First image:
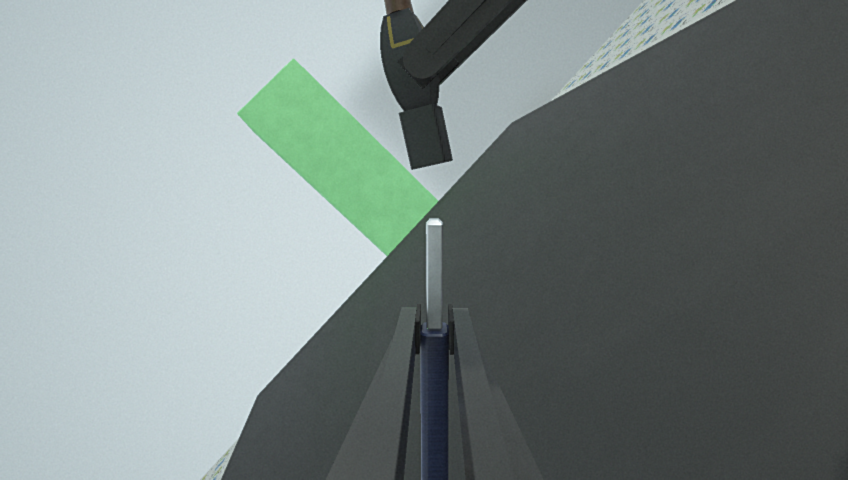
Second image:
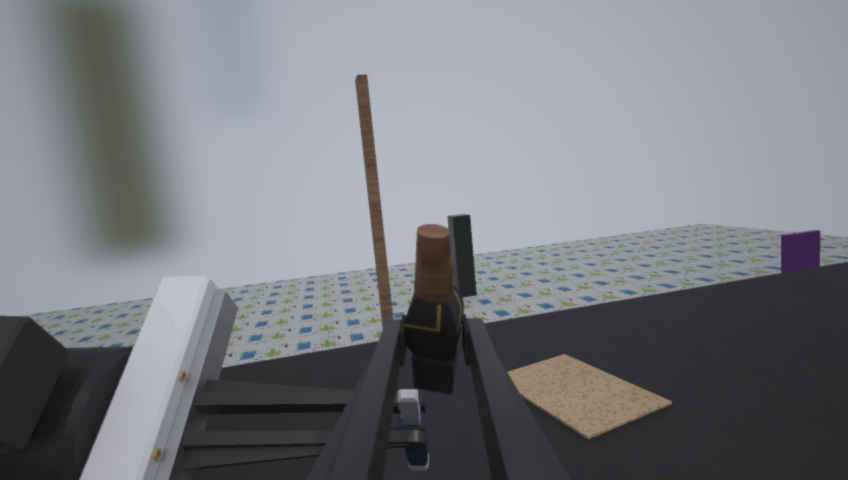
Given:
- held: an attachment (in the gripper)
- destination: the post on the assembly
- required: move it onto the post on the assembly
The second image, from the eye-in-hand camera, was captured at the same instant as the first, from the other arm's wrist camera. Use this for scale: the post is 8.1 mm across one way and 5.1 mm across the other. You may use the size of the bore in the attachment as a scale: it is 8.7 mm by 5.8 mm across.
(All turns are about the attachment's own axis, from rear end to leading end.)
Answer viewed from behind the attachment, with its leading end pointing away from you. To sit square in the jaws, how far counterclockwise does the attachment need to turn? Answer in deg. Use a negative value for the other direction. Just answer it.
12.5
